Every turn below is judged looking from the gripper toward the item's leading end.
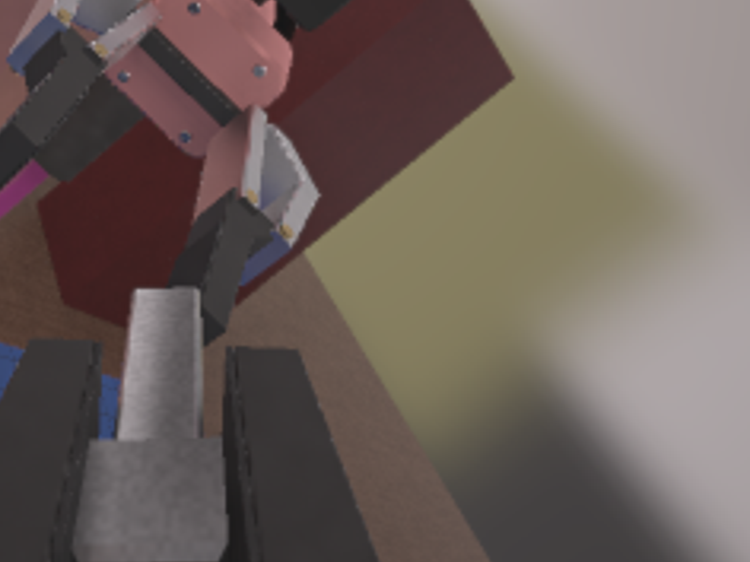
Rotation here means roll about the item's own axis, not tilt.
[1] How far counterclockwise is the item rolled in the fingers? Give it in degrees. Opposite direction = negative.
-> 4.7

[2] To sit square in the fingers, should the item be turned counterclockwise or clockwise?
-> clockwise

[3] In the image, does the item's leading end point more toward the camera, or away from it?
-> away
